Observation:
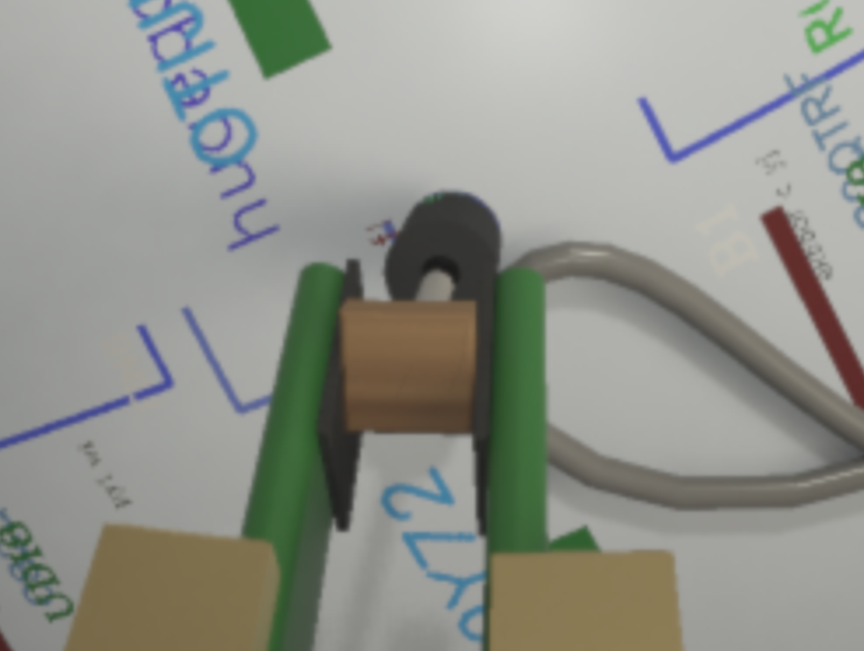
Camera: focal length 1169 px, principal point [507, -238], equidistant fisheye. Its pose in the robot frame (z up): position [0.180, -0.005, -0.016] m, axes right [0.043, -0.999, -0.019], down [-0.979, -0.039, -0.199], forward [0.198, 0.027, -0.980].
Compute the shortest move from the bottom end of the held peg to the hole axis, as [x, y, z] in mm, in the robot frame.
[0.6, -0.1, 0.0]
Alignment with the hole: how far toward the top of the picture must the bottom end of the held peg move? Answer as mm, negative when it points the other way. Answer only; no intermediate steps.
0.6
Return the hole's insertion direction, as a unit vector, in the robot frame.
[0.00, 0.00, -1.00]
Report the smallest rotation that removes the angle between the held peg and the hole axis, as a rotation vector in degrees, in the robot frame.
[0, 0, 0]
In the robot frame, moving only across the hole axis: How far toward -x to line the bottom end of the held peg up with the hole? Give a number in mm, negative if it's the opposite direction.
-0.6
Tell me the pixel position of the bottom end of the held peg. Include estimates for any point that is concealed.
[437, 286]
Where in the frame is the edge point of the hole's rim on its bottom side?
[440, 292]
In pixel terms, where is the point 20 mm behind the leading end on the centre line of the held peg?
[424, 323]
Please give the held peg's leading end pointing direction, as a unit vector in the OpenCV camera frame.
[0.02, 0.20, 0.98]
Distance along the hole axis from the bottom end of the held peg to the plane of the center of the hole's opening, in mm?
Unclear from nearly end-on: probably 0 to 16 mm. A look from the side would settle it.
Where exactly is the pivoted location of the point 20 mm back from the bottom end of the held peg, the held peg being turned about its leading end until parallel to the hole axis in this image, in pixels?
[424, 323]
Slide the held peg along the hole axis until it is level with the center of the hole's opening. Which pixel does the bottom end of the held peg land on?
[439, 277]
